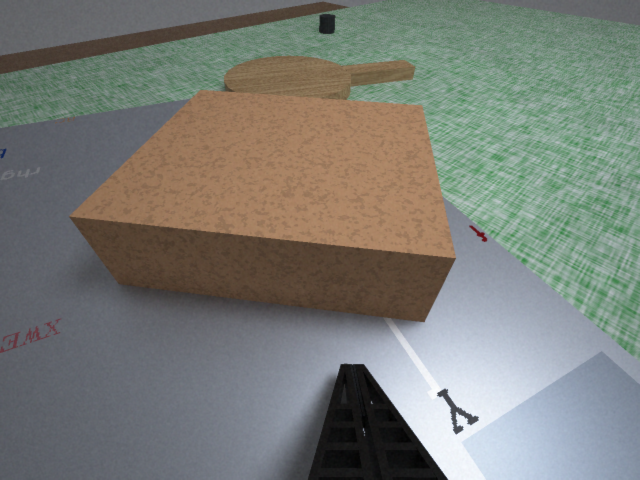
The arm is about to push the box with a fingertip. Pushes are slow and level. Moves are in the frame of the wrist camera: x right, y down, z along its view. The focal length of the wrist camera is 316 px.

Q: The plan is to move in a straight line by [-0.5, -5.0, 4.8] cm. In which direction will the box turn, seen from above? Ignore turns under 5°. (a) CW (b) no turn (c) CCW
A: c

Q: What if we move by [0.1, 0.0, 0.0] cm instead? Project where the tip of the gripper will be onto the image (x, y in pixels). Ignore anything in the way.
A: [353, 369]

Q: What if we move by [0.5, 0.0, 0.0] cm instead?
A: [364, 369]
